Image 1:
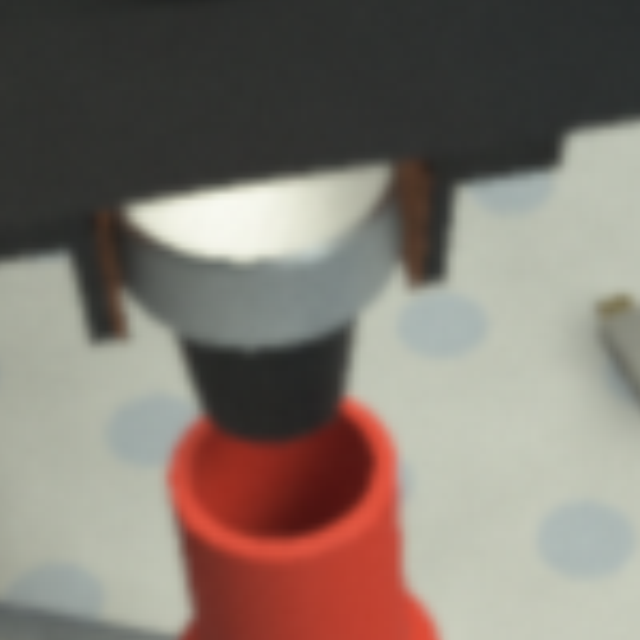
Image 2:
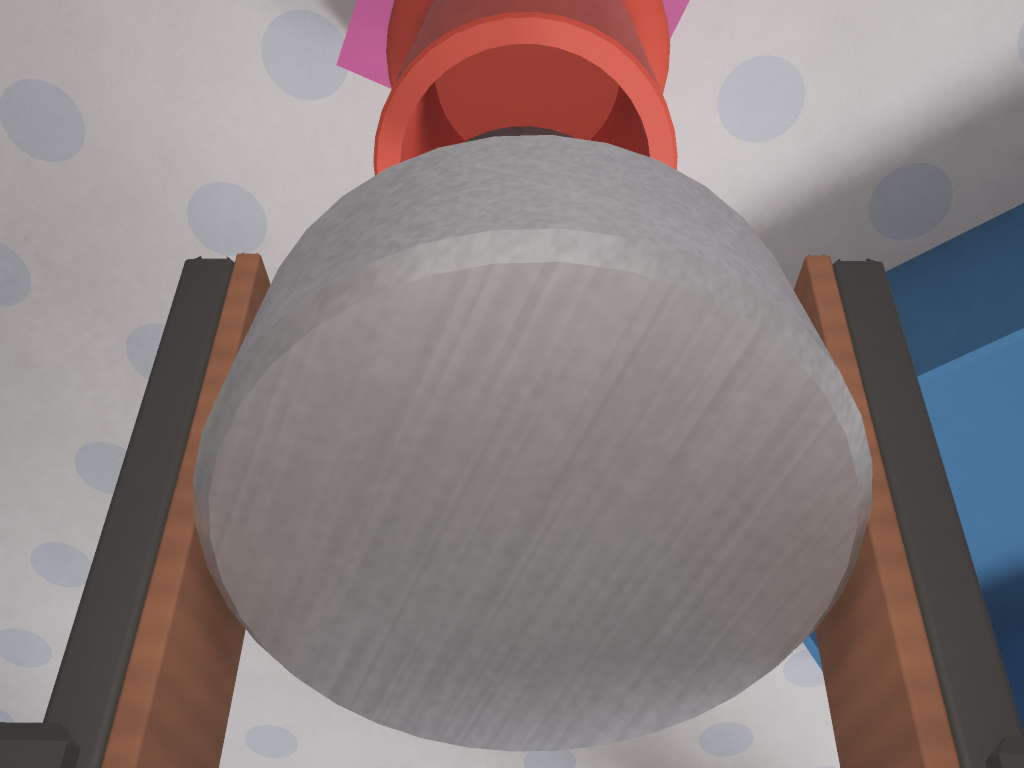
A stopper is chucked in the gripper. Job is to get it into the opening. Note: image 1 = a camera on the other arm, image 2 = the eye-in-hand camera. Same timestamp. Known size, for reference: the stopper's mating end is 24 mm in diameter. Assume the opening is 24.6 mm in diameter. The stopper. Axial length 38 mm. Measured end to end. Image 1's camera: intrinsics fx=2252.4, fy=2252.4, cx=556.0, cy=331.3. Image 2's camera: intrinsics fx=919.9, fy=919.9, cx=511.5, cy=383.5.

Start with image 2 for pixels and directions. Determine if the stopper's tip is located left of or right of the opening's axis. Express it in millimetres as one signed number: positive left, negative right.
0.1
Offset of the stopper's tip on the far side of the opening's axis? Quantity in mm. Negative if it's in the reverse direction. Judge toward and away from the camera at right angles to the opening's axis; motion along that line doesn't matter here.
0.0
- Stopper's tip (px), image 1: (272, 388)
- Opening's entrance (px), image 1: (282, 466)
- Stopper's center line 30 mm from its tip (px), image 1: (256, 213)
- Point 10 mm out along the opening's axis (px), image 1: (276, 416)
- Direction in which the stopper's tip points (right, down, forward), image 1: [-0.03, 0.69, 0.72]
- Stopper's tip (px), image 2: (522, 237)
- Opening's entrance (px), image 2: (524, 173)
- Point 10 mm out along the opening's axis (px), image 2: (523, 213)
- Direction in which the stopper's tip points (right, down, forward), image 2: [0.00, -0.54, 0.84]
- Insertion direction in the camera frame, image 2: [0.02, -0.54, 0.84]
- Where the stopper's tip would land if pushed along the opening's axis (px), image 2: (524, 173)
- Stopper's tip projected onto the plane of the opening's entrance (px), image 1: (282, 466)
